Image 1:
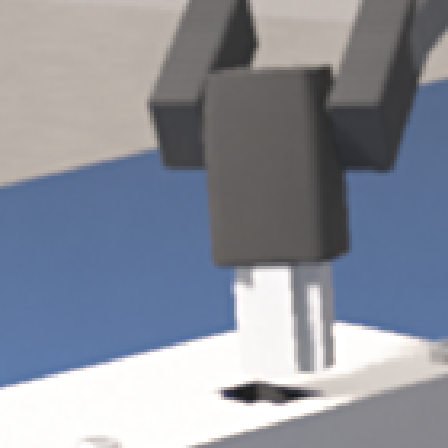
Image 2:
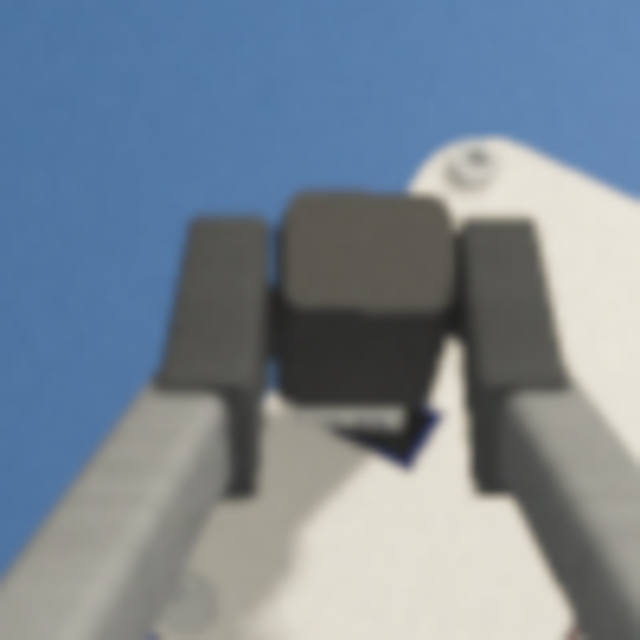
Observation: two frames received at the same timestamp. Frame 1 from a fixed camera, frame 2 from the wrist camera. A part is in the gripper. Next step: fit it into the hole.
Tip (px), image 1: [289, 371]
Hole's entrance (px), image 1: [268, 392]
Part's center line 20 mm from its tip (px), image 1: [279, 223]
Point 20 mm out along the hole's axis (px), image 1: [262, 248]
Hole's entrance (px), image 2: [376, 416]
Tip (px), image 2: [347, 399]
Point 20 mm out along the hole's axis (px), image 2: [377, 337]
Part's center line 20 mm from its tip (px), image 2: [357, 334]
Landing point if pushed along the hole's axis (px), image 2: [347, 411]
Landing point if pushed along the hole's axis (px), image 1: [290, 394]
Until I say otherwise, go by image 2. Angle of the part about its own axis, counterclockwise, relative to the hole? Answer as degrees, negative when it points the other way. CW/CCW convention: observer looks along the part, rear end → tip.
30.4
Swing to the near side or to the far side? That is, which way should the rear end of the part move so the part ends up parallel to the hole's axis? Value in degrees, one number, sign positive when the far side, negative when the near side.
5.5
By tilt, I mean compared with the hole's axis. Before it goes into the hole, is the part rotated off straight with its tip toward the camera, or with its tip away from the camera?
It's rotated with its tip away from the camera.
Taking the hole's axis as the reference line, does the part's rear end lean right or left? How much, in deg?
Right, 3.4°
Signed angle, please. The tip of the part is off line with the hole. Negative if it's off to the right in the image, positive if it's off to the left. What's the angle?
3.4°
